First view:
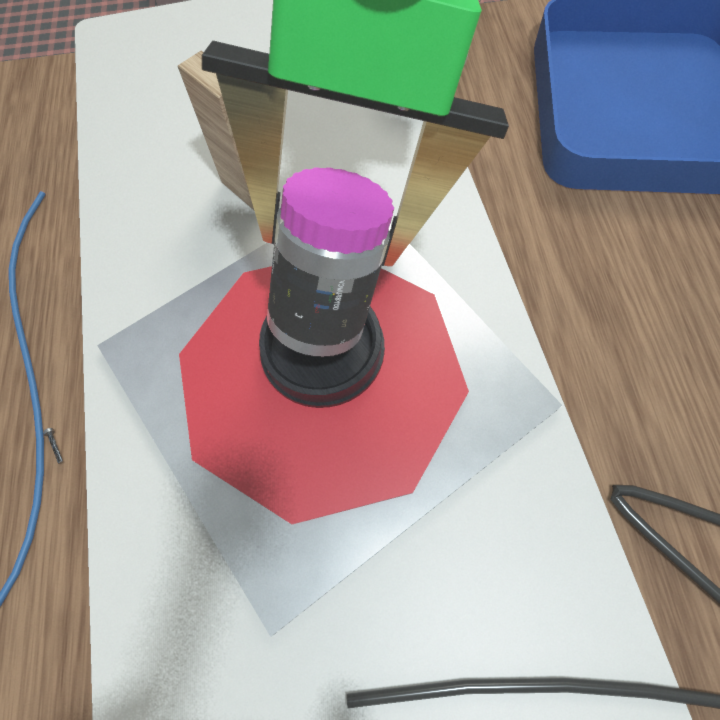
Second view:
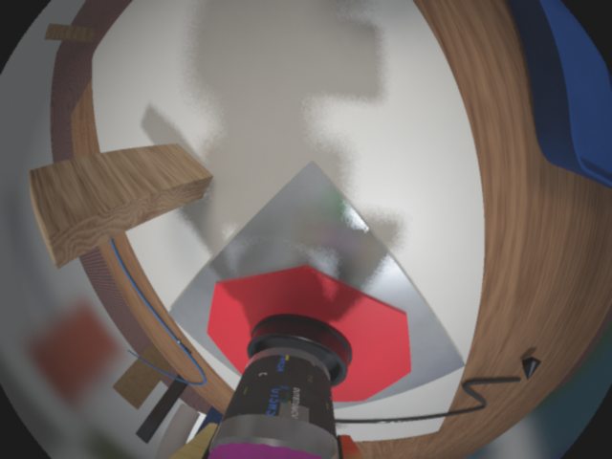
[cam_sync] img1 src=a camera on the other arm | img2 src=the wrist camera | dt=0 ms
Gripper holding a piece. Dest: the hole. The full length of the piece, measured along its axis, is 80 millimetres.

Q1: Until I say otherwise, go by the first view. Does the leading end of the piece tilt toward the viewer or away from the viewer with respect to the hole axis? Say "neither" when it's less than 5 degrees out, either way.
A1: toward

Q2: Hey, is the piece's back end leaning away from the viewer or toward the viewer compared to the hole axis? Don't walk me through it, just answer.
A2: away

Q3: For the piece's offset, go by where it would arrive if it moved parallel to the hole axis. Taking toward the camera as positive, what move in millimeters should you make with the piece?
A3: 3.5 mm

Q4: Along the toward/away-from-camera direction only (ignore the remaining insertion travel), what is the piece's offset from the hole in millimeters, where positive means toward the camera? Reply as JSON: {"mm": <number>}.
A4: {"mm": -3.5}

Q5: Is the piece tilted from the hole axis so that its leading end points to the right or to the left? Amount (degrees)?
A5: left, 17 degrees

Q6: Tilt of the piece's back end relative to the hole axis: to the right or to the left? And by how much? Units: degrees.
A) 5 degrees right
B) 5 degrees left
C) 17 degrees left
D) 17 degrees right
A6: D
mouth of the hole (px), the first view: [320, 337]
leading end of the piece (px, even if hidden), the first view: [315, 322]
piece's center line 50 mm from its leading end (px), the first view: [329, 250]
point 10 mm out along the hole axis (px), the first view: [318, 329]
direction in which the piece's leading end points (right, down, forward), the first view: [-0.20, 0.66, 0.72]
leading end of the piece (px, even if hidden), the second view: [287, 378]
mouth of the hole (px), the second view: [294, 367]
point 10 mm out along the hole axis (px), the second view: [291, 379]
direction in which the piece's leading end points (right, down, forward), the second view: [0.02, -0.02, 1.00]
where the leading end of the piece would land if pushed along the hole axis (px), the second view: [291, 364]
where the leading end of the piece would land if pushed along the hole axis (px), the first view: [317, 332]
